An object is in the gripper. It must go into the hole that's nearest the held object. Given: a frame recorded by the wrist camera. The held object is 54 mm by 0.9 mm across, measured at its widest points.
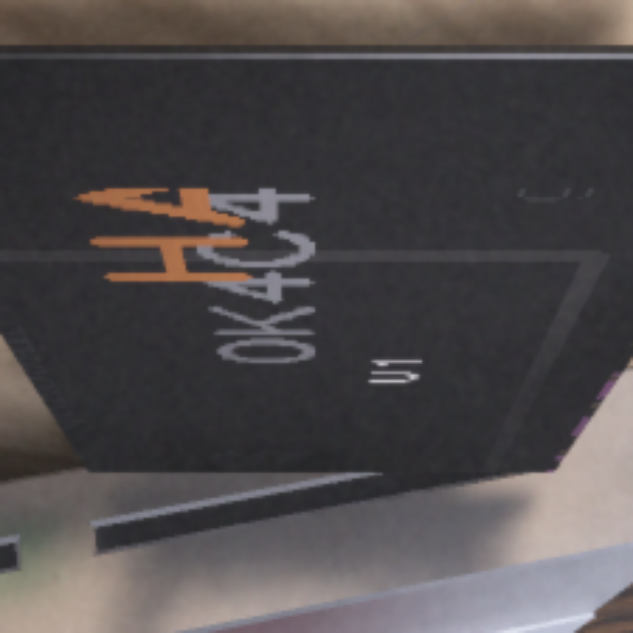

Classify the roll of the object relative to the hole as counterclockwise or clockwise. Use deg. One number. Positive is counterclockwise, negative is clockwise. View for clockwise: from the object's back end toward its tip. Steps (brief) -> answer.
Across its tip, its midline runs from x=100, y=468 to x=541, y=468
Matched to the hole, that would run from x=101, y=509 to x=534, y=428
So it's rolled about 11° clockwise
Answer: -11

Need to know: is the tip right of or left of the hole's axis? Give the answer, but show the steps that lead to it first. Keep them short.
Tip at x=321, y=468, hole at x=327, y=494
Gap along the axis ≈ 6.3 mm
Pushed straight in, it lands at x=321, y=482
Its miss has a component of 5.9 px left
Scale that way ≈ 8.3 px/mm
Offset = 5.9 / 8.3 = 0.7 mm
Answer: left

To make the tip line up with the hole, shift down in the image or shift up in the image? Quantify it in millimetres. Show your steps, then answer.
Tip at x=321, y=468, hole at x=327, y=494
Gap along the axis ≈ 6.3 mm
Pushed straight in, it lands at x=321, y=482
Its miss has a component of 12.1 px up in the image
Scale that way ≈ 8.36 px/mm
Offset = 12.1 / 8.36 = 1.4 mm
Answer: 1.4 mm down

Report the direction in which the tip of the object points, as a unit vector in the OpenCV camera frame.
[0.00, 0.49, 0.87]

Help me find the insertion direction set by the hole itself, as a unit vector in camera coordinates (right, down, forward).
[0.00, 0.49, 0.87]

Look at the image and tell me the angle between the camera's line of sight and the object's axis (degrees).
15

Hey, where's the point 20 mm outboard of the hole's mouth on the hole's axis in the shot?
x=329, y=448

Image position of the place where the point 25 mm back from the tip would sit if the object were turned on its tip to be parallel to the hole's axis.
x=323, y=402
